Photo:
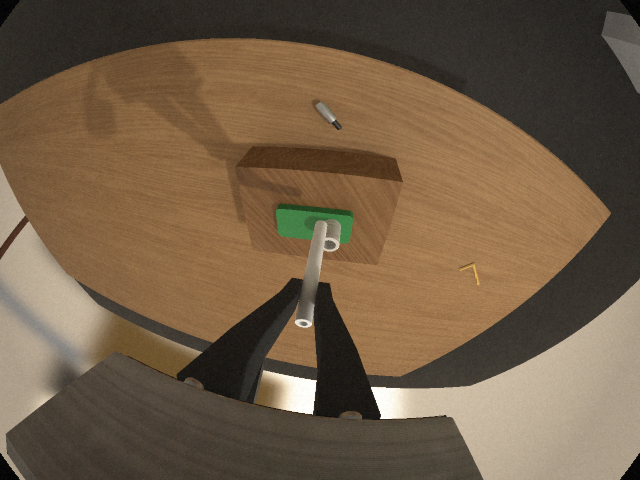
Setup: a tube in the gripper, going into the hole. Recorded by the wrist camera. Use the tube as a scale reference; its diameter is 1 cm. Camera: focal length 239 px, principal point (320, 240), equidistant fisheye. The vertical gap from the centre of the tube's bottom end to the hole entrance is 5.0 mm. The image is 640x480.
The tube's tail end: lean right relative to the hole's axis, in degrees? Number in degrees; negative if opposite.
0
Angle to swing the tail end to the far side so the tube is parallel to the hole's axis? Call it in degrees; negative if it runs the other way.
+4
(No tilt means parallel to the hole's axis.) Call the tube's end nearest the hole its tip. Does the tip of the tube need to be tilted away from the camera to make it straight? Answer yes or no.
no
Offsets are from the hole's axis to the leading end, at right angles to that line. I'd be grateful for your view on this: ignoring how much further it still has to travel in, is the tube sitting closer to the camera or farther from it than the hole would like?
closer
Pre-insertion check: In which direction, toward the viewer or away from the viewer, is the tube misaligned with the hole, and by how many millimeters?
Toward the viewer, 27.5 mm
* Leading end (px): (321, 225)
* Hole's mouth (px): (329, 245)
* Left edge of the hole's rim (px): (322, 243)
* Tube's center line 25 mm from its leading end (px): (317, 245)
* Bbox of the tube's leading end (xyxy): [315, 220, 327, 229]
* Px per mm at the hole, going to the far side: 0.7
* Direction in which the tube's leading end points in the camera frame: [0.12, -0.66, 0.74]
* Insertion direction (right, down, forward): [0.12, -0.71, 0.69]
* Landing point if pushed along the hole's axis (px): (321, 221)
